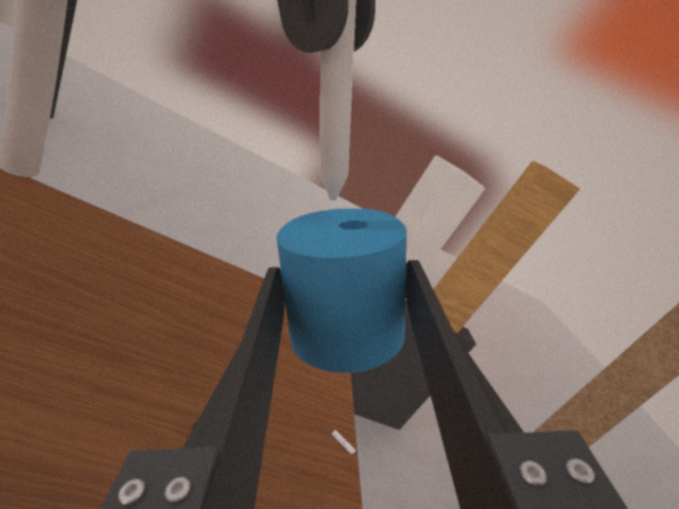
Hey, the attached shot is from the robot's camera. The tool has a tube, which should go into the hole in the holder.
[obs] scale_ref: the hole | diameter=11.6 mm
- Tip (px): (333, 199)
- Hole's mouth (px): (353, 224)
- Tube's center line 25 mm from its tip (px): (334, 132)
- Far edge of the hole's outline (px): (352, 219)
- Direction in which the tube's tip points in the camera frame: [-0.03, 0.89, 0.46]
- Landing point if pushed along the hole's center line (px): (334, 224)
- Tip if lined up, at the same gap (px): (352, 198)
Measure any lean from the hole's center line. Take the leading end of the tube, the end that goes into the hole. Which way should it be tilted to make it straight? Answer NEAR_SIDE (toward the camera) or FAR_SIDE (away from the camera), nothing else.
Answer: NEAR_SIDE
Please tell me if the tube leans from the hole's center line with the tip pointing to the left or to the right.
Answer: Left
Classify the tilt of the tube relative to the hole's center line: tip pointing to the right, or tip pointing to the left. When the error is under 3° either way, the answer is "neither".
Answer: Left
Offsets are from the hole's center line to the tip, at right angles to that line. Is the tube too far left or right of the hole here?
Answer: left
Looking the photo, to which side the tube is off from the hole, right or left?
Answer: Left
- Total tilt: 5.9°
